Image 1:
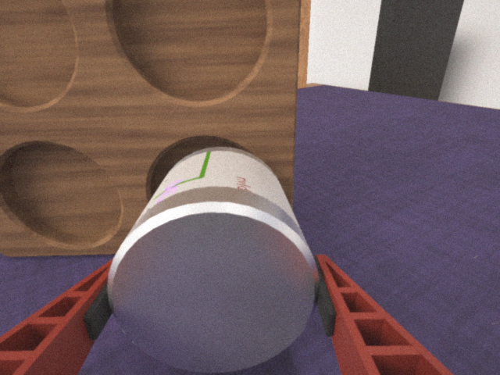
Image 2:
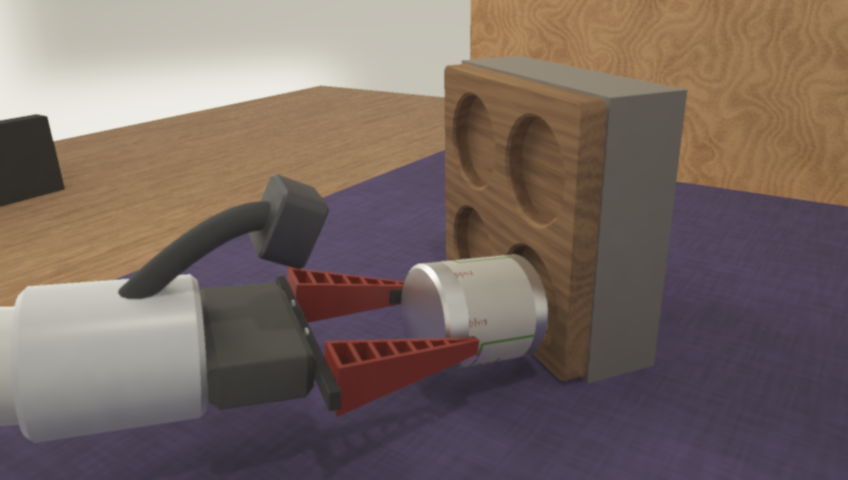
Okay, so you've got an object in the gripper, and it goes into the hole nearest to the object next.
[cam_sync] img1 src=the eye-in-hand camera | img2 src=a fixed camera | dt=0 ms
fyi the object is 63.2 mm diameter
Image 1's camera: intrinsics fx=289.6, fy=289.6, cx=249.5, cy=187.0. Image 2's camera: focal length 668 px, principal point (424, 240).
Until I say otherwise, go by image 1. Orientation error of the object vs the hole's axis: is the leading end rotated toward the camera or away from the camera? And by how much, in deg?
Away, 7.1°
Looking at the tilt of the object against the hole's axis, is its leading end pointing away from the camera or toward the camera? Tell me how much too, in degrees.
Away, 7.1°
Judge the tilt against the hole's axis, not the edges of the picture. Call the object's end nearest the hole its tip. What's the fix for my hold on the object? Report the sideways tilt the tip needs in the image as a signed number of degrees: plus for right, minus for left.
1.8°
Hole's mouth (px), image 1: (209, 196)
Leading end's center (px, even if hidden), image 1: (222, 206)
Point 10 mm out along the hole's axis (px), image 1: (206, 205)
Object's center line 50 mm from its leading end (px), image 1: (218, 265)
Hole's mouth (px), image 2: (527, 295)
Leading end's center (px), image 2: (519, 304)
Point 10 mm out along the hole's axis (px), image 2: (514, 298)
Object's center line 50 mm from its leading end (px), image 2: (449, 314)
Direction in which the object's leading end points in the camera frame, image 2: [0.90, -0.08, 0.43]
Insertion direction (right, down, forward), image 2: [0.93, -0.16, 0.34]
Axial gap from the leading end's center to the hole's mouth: 10 mm
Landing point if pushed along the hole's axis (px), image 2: (534, 301)
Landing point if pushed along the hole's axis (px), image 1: (224, 196)
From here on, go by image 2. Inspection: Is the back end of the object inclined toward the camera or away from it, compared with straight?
The back end is inclined 6.3° toward the camera.
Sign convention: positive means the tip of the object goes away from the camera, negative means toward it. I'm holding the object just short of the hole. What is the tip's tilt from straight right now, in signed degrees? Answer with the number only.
6.3
